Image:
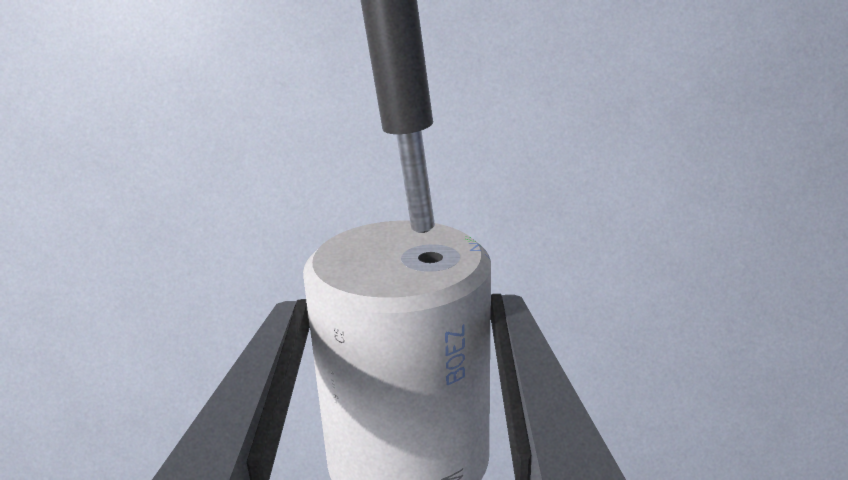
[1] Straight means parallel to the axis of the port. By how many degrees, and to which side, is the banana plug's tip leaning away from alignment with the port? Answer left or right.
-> 6 degrees, right
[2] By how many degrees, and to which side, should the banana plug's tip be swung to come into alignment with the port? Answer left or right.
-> 6 degrees, left
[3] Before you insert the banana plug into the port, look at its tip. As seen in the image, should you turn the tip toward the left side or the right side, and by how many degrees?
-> The left side, 6 degrees
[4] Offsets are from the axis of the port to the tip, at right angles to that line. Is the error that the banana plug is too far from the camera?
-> No
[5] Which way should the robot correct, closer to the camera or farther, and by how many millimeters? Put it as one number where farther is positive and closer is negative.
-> +3.0 mm
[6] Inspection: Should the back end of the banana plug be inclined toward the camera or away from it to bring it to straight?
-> The back end should be inclined 2° away from the camera.
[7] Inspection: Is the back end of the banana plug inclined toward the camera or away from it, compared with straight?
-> The back end is inclined 2° toward the camera.
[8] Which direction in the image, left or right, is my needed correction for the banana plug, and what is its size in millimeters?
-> Right, 1.0 mm
